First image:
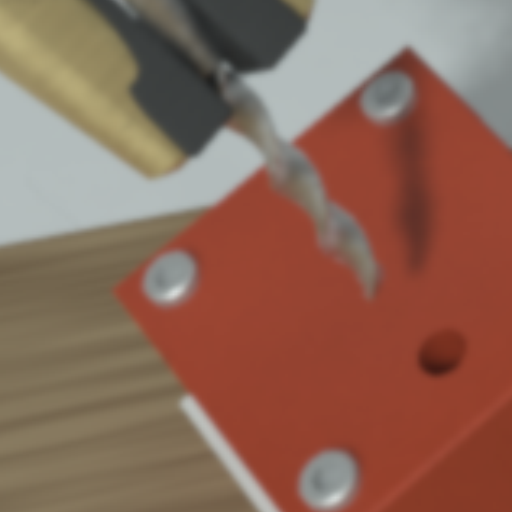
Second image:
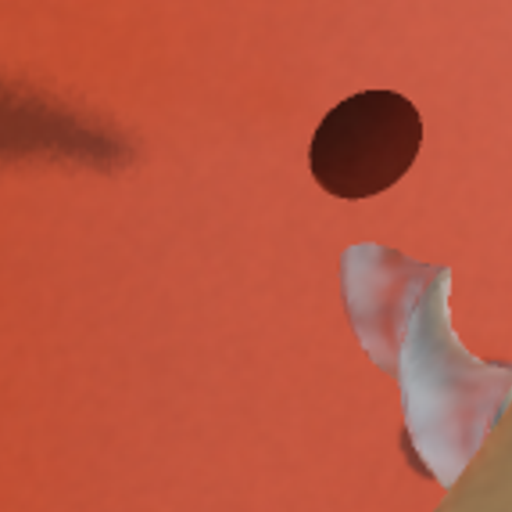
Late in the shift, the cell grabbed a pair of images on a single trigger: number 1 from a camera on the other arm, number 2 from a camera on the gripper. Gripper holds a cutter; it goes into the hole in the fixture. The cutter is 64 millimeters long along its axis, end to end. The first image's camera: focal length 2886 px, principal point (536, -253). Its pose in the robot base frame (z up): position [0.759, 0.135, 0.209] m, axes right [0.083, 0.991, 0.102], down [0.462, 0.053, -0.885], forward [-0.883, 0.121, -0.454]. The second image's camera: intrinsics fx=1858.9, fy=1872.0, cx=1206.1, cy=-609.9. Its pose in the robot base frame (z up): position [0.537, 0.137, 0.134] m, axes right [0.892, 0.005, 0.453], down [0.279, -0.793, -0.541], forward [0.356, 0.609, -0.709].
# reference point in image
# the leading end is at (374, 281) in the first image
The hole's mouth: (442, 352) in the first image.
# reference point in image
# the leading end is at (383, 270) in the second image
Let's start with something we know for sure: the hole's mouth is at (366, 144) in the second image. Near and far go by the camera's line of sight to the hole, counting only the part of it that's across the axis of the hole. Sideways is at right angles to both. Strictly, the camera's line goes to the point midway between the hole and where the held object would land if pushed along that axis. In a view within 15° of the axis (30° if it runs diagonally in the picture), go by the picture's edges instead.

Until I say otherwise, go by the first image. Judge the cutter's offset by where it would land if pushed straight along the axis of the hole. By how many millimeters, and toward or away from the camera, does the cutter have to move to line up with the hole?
2.0 mm toward the camera.
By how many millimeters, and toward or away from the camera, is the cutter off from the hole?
2.0 mm away from the camera.
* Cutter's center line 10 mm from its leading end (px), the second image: (445, 371)
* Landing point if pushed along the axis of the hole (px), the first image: (423, 345)
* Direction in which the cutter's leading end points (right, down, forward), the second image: [-0.59, 0.00, 0.80]
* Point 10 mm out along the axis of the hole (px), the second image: (421, 217)
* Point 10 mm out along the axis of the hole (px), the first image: (400, 297)
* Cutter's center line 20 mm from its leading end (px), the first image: (280, 161)
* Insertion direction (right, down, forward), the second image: [-0.60, 0.00, 0.80]
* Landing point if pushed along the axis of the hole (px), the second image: (322, 179)
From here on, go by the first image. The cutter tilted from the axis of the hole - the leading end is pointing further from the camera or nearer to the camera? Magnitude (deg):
Nearer, 1°
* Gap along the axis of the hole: 11.6 mm
